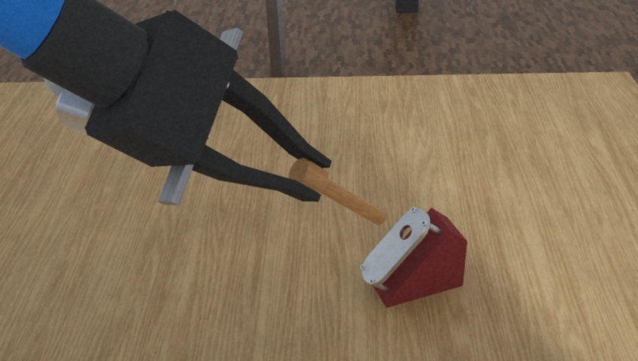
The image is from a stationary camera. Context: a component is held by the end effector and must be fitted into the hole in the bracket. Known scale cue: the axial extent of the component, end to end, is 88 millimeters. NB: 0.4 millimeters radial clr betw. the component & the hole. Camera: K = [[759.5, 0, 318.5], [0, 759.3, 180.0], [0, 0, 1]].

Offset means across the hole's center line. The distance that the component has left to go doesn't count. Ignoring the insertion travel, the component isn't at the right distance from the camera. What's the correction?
Bring it closer to the camera.
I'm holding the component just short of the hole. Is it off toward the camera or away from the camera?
It's off away from the camera.
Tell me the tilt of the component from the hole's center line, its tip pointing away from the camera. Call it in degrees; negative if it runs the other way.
1
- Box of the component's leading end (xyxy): [374, 211, 386, 225]
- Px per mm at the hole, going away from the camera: 0.9
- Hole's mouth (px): [405, 232]
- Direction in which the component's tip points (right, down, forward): [0.69, 0.40, 0.60]
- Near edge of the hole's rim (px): [410, 235]
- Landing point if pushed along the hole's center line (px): [401, 230]
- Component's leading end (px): [380, 218]
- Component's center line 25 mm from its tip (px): [358, 205]
